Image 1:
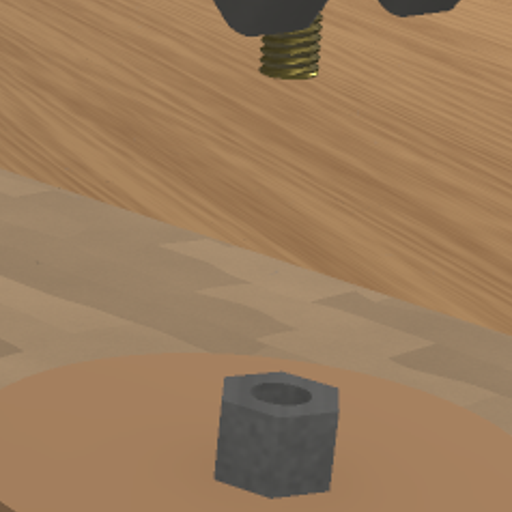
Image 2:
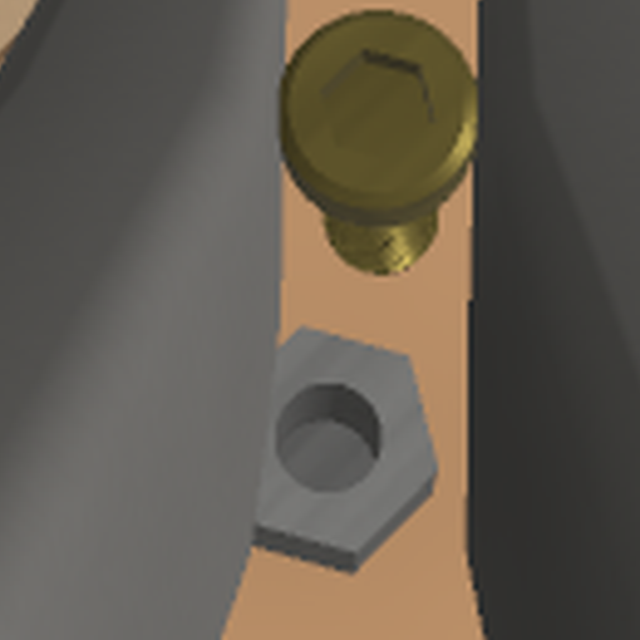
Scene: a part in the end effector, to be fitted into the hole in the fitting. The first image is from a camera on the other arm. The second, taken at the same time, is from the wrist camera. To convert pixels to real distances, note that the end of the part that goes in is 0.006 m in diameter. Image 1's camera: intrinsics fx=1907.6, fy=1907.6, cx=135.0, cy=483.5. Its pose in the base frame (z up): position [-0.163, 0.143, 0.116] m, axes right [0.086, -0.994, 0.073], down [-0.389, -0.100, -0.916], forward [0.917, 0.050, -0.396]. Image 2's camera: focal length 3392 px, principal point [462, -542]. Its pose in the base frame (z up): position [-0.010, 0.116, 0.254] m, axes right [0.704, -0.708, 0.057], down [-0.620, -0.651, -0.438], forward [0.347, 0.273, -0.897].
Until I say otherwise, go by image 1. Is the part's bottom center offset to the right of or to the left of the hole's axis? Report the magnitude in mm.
2.6 mm left
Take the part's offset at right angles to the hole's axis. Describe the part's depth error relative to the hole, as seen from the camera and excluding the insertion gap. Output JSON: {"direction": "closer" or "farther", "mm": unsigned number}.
{"direction": "farther", "mm": 5.3}
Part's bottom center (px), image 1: [288, 73]
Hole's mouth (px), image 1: [280, 393]
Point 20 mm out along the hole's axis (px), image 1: [302, 199]
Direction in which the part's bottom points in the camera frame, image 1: [-0.04, 0.91, 0.42]
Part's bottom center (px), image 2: [381, 219]
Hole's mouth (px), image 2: [328, 437]
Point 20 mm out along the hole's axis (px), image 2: [336, 370]
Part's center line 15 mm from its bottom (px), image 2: [378, 143]
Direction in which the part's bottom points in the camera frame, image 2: [-0.01, 0.44, 0.90]
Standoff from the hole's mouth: 30.9 mm
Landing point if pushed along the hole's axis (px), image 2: [363, 342]
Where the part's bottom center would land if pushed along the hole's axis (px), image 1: [257, 373]
